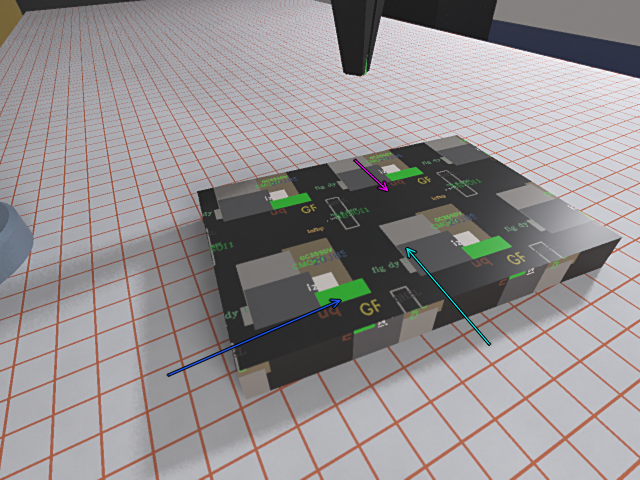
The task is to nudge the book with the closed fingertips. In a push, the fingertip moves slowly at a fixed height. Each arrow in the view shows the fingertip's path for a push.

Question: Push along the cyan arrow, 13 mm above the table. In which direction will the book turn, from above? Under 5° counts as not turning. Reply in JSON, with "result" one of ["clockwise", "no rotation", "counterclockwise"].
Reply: {"result": "no rotation"}
